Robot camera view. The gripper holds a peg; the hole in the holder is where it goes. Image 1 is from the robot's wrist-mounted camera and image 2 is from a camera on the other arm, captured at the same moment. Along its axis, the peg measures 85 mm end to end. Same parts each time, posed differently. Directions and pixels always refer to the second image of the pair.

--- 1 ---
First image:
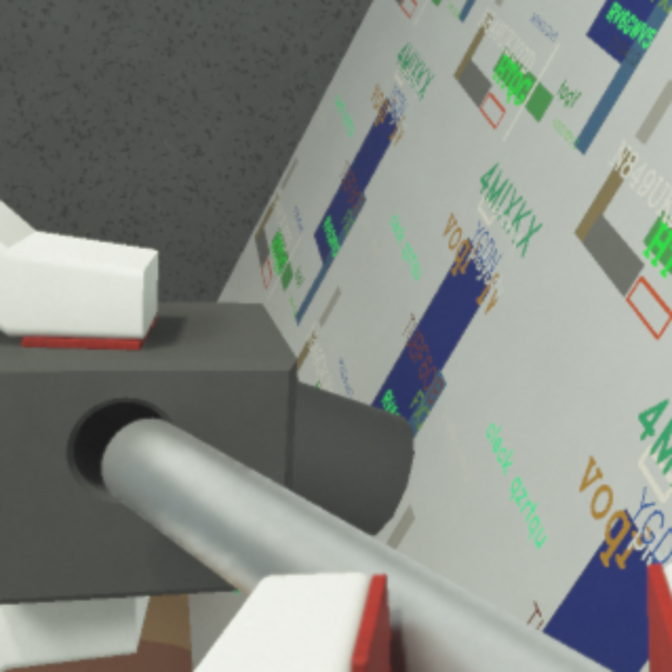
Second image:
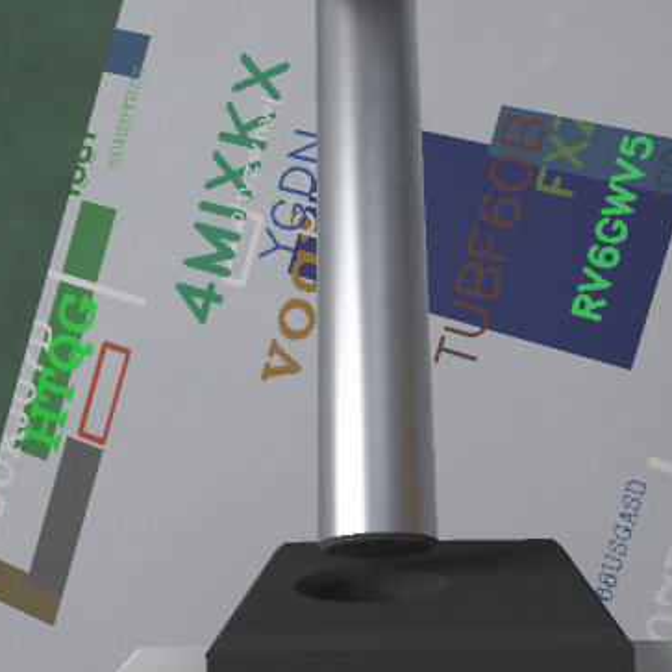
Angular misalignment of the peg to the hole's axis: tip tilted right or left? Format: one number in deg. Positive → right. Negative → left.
0

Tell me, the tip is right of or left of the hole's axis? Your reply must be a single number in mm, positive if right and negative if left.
0.7

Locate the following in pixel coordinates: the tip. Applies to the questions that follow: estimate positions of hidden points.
(378, 549)

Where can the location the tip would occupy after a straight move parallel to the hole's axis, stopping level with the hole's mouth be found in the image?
(378, 577)

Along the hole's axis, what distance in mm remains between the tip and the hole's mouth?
2.5 mm

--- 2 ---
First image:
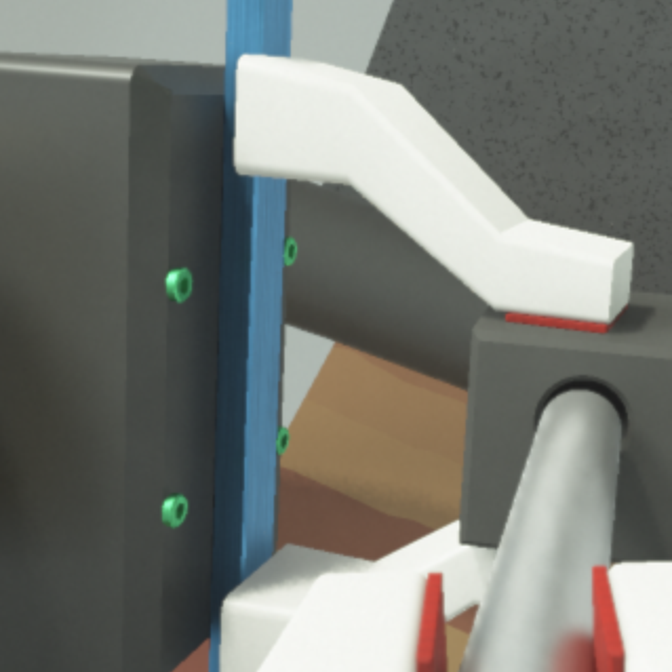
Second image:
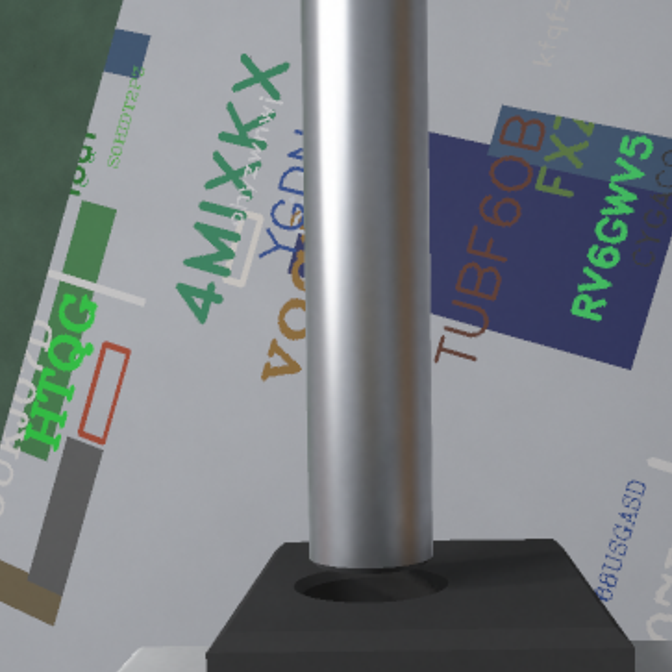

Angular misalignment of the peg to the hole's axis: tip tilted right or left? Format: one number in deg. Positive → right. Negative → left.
0

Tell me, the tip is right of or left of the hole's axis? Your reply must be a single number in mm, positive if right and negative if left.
0.0

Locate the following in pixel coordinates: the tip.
(371, 561)

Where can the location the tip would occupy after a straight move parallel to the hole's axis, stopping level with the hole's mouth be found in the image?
(371, 584)

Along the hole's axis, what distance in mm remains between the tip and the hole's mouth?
2.0 mm

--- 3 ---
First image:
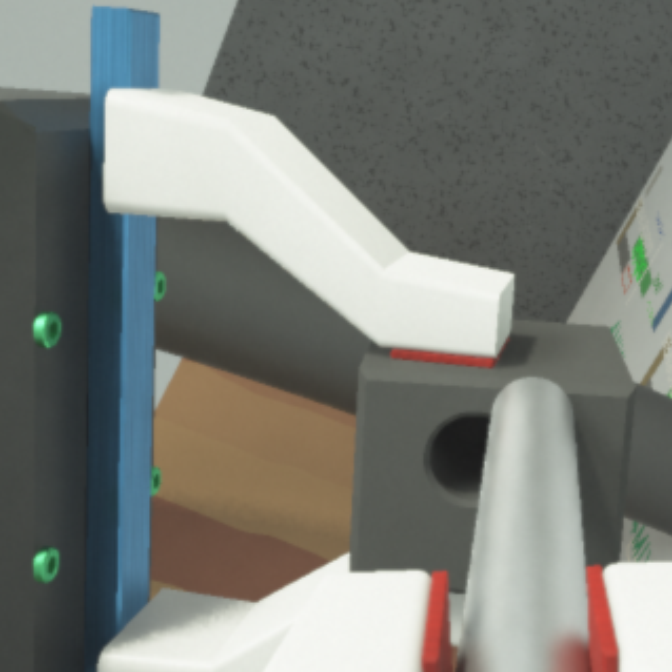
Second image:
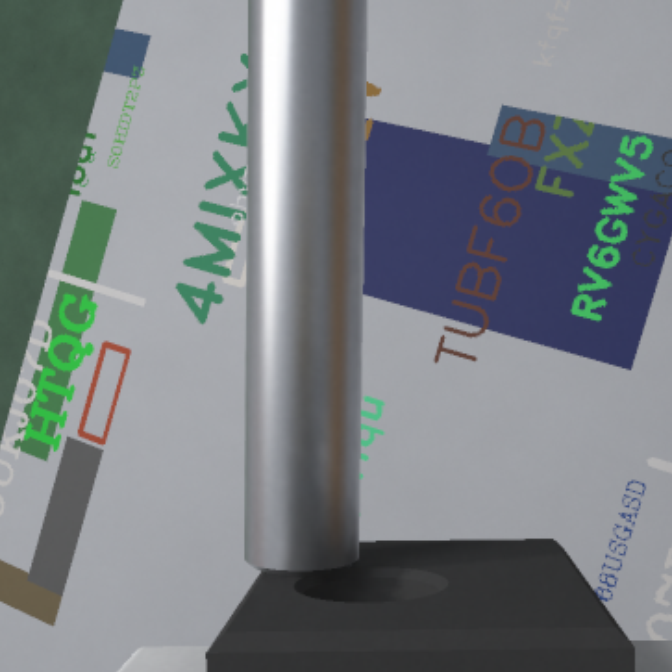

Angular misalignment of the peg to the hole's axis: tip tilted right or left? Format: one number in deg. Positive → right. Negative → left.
-2

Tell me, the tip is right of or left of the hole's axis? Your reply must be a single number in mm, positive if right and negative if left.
-6.3

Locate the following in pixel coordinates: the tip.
(301, 562)

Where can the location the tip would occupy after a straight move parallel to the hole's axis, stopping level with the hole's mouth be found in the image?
(301, 566)

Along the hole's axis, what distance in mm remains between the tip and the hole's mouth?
0.4 mm

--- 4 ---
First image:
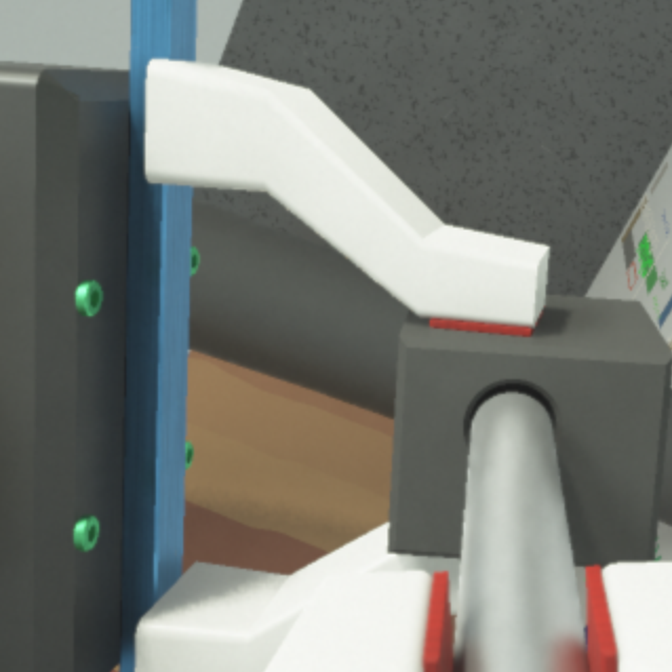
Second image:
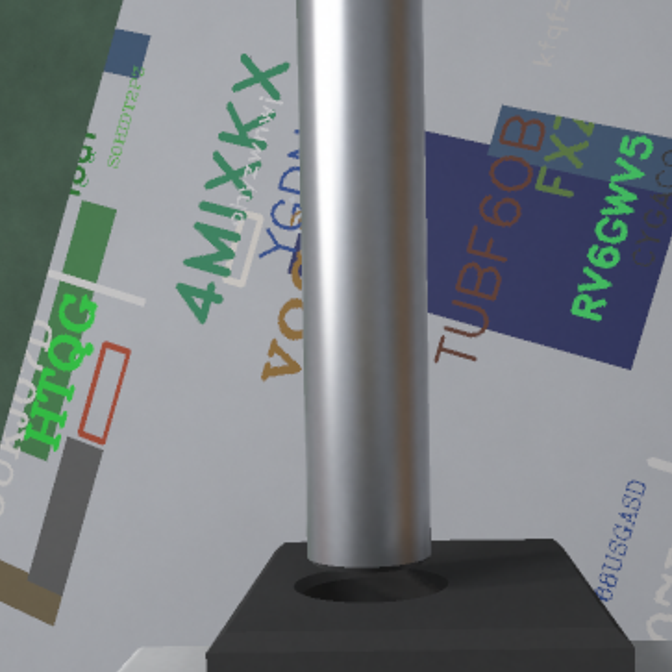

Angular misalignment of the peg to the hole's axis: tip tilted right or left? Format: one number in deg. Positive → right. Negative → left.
0

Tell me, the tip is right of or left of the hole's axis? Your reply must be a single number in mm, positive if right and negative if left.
-0.1

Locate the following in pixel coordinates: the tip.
(369, 560)

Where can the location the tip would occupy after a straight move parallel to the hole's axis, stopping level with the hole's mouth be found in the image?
(369, 584)

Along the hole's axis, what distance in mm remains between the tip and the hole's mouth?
2.1 mm

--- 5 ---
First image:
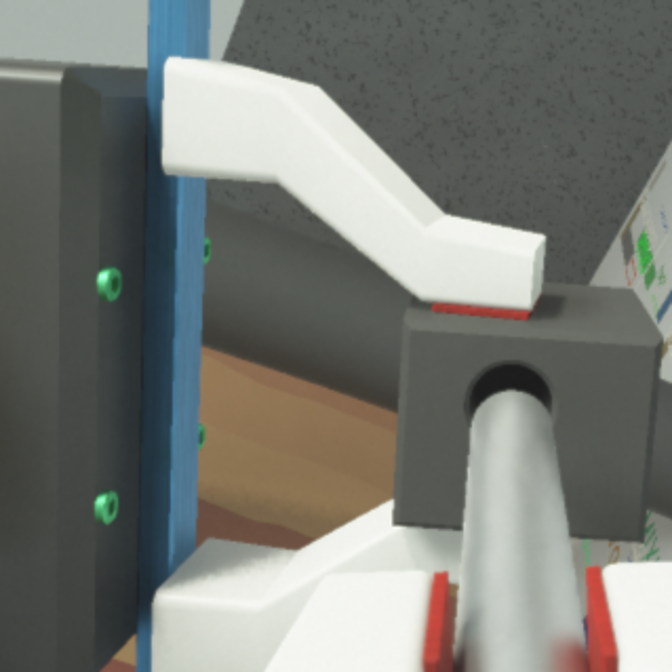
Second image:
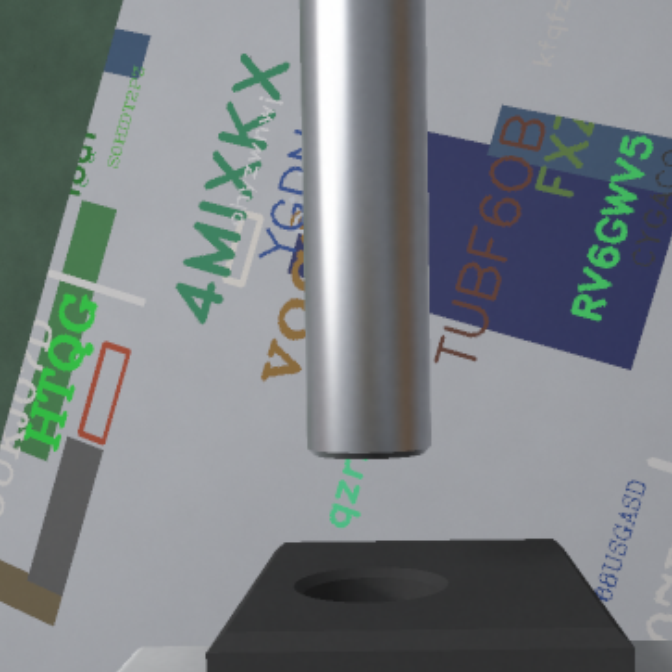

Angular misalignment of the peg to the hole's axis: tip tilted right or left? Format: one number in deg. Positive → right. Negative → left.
0

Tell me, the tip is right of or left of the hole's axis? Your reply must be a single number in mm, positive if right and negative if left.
0.0

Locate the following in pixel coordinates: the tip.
(369, 453)

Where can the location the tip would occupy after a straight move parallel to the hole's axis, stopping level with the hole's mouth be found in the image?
(371, 583)

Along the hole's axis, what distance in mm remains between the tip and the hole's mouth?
11.5 mm
